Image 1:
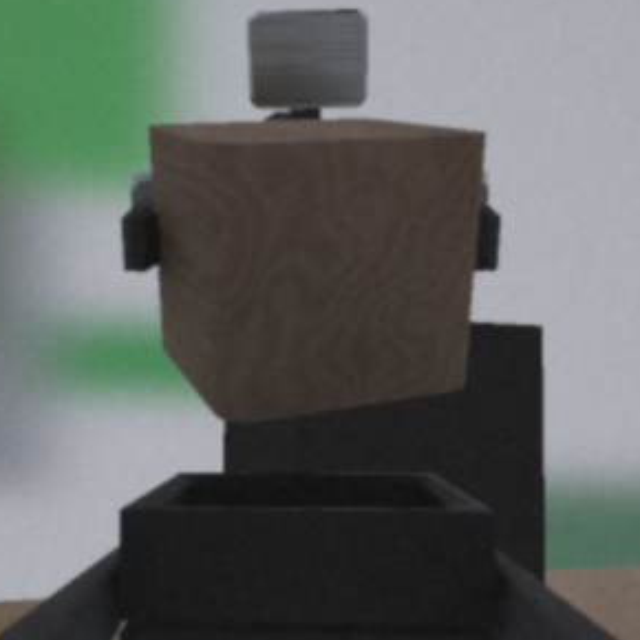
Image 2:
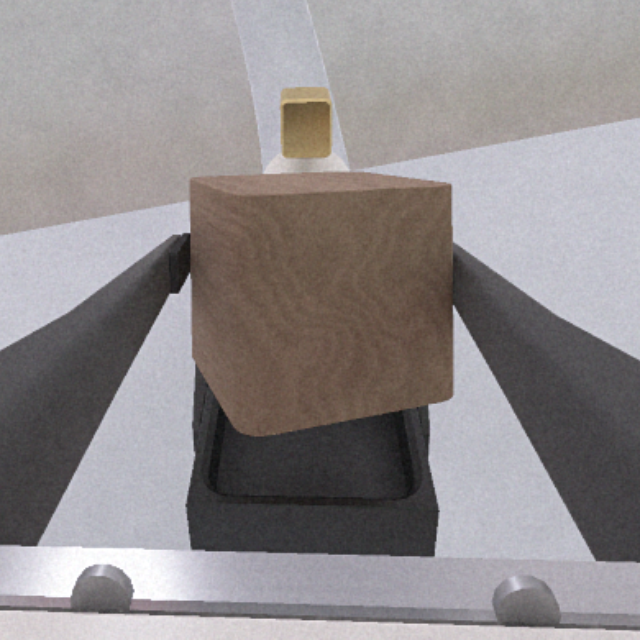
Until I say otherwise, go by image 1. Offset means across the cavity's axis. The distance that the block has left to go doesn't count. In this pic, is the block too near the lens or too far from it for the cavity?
Too far
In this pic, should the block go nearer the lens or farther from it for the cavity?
Nearer
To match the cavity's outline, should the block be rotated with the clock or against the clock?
with
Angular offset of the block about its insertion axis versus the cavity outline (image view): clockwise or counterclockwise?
counterclockwise
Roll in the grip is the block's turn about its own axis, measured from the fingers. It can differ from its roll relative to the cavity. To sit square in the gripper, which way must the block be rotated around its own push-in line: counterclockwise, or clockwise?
It must be rotated clockwise, by 22.6 degrees.
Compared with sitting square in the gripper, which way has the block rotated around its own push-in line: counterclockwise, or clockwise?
It has rotated counterclockwise, by 22.6 degrees.
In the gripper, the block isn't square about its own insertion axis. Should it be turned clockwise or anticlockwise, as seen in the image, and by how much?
clockwise, 22.6°
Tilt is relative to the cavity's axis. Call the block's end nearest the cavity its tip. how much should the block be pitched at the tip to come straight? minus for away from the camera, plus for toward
+21.9°
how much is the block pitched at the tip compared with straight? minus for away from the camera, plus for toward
-21.9°
